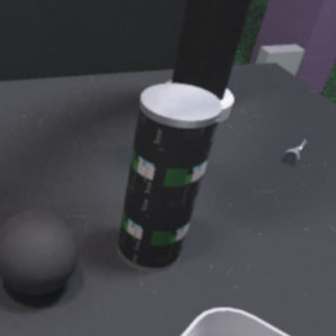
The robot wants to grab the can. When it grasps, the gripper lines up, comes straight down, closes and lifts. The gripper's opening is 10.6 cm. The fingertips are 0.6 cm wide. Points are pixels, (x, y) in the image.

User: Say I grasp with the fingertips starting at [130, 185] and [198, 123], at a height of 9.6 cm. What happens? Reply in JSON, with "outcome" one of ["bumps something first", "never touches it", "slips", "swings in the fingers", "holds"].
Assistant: {"outcome": "holds"}
